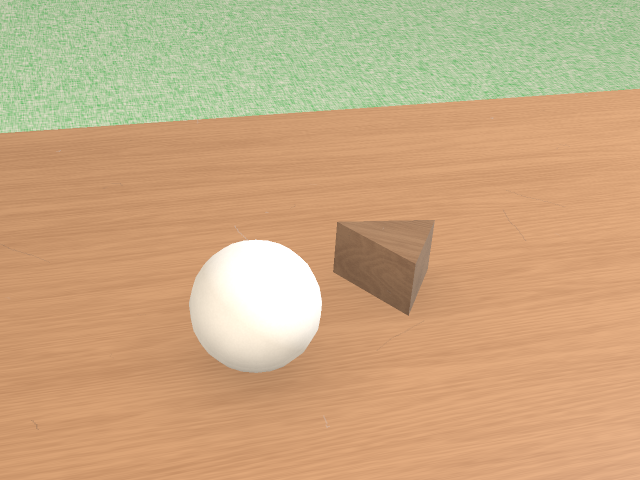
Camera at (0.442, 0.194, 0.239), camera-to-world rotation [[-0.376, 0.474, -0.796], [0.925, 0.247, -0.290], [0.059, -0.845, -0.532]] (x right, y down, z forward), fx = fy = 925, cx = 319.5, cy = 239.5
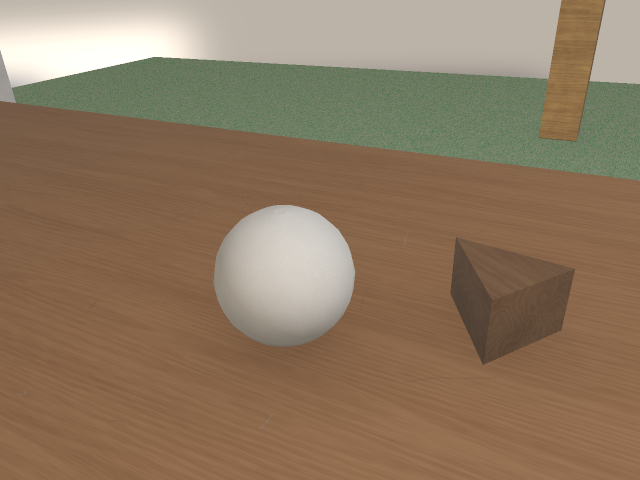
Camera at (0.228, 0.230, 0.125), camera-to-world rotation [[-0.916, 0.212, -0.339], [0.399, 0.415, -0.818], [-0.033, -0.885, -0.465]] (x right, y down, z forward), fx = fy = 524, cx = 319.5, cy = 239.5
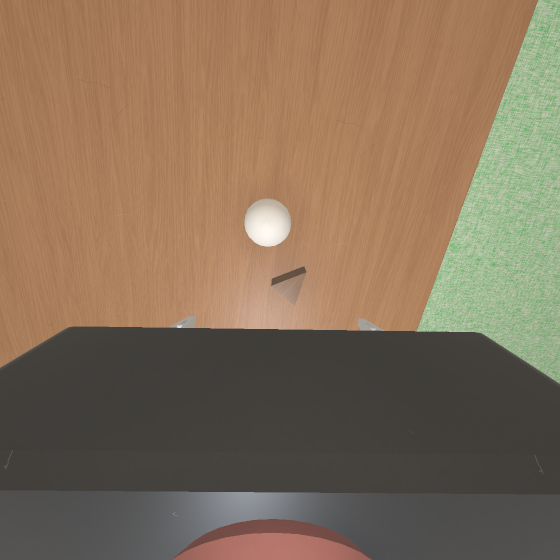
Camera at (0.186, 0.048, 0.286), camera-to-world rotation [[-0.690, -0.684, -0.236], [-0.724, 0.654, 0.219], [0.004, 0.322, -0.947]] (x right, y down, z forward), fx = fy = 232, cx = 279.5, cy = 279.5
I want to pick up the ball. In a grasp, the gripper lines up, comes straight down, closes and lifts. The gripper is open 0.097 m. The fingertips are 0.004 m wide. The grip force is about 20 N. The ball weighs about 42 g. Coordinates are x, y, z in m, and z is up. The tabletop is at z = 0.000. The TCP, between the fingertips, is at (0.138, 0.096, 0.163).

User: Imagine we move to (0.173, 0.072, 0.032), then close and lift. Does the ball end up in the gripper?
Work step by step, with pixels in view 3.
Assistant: Open fingertips: (226, 225) and (316, 227)
Their height above the table: 0.032 m
Way in: clear.
The fingers overlap it by 0.019 m from their tips.
Width at the pads: 0.049 m
Once gripped, the pads press on it about 15° from head-on.
Weight: about 42 g
Center of mass: (267, 223), 0.003 m horizontally from the middle of where it's gripped
The pads can hold that.
Answer: Yes

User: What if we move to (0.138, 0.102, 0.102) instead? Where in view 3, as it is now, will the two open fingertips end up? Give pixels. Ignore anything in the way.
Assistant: (215, 288) and (329, 290)

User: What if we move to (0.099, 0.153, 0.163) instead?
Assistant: (186, 406) and (327, 408)

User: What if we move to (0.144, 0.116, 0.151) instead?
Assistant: (175, 323) and (323, 325)

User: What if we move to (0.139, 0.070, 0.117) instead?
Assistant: (237, 267) and (364, 269)
